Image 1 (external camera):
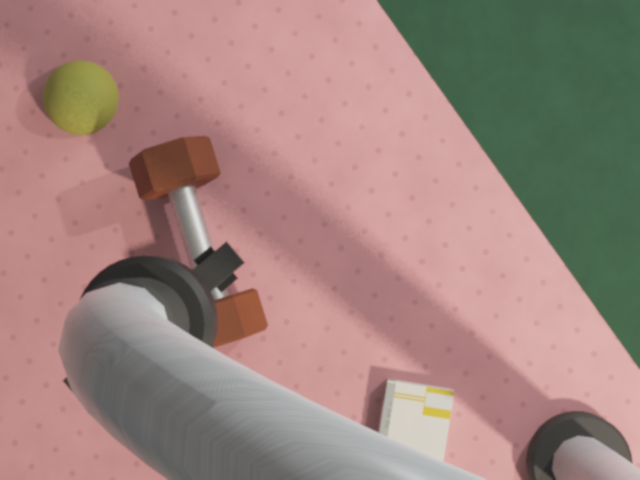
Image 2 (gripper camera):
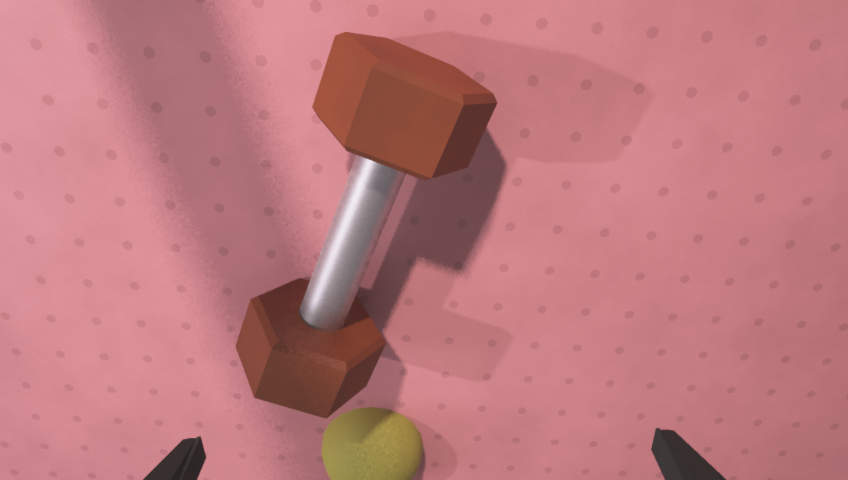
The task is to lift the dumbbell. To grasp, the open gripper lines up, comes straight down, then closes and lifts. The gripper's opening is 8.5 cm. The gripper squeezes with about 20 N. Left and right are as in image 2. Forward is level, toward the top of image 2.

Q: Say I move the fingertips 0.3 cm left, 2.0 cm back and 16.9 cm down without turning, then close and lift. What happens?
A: It slips out of the fingers as they lift.
